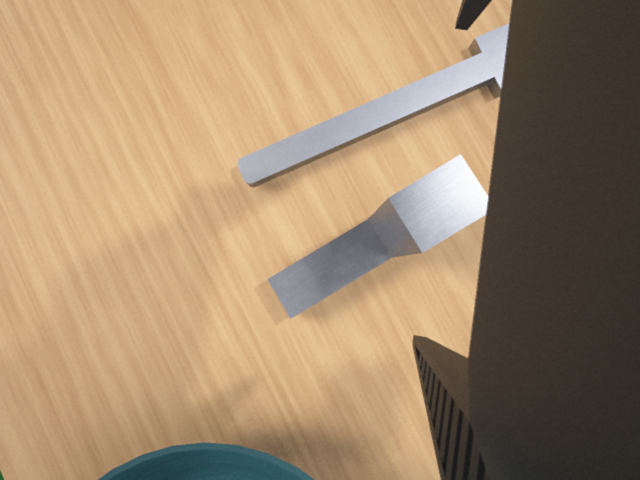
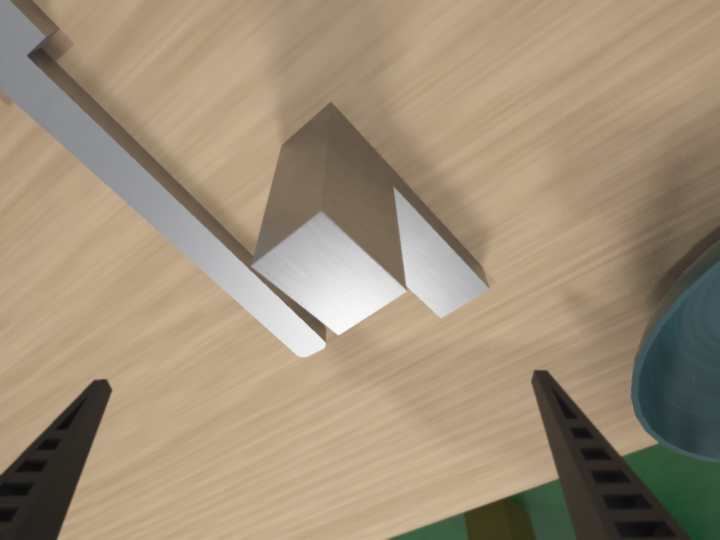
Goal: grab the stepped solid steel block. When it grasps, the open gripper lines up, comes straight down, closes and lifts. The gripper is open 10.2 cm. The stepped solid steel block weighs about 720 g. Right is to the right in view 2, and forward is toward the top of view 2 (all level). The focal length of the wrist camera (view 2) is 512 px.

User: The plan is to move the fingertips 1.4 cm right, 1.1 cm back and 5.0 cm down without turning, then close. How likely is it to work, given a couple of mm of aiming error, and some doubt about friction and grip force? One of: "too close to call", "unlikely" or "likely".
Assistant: unlikely

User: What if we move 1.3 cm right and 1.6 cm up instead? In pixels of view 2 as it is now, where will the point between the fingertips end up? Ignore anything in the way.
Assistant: (377, 437)

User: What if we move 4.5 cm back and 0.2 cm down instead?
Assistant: (328, 472)
